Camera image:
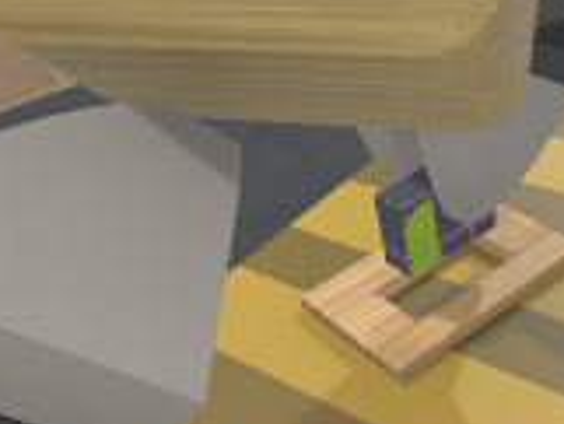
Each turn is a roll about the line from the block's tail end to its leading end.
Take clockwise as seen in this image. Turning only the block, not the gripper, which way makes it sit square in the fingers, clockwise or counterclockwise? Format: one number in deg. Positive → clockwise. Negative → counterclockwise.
0
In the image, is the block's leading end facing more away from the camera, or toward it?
Away
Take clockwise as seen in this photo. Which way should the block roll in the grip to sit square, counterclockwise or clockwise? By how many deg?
0 degrees
